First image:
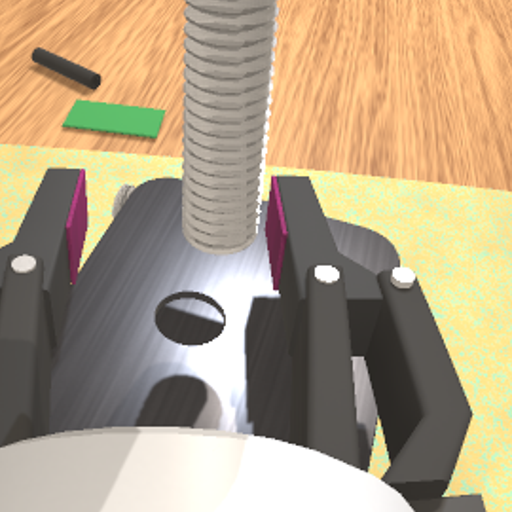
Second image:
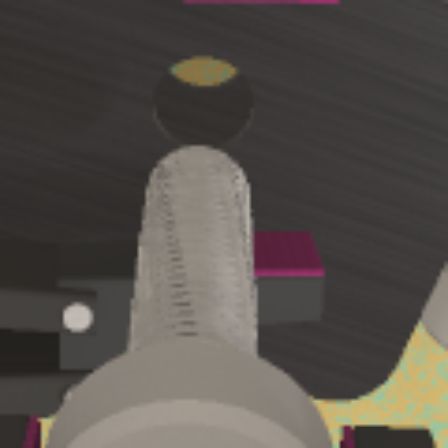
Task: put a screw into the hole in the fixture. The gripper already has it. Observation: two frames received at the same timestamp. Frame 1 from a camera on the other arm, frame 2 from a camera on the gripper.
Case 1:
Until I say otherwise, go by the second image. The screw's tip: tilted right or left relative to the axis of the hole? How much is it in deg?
0°
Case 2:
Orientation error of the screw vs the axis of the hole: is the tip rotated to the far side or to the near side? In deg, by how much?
Far side, 3°
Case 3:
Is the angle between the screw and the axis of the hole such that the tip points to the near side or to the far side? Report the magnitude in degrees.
Far side, 3°
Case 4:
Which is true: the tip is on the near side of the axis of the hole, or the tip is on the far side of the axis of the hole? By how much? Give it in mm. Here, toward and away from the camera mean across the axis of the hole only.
Far side, 4.1 mm
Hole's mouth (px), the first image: (190, 317)
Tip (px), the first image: (219, 231)
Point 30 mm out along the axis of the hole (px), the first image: (200, 222)
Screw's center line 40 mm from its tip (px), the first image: (229, 55)
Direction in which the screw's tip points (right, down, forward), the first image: [0.01, 0.76, 0.65]
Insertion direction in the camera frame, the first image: [-0.05, 0.76, 0.65]
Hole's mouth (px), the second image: (203, 105)
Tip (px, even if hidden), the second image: (197, 192)
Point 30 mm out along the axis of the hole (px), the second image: (201, 171)
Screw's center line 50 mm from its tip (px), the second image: (193, 328)
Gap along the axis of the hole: 28.4 mm
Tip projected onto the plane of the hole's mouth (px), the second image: (199, 127)
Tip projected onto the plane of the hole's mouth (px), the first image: (207, 320)
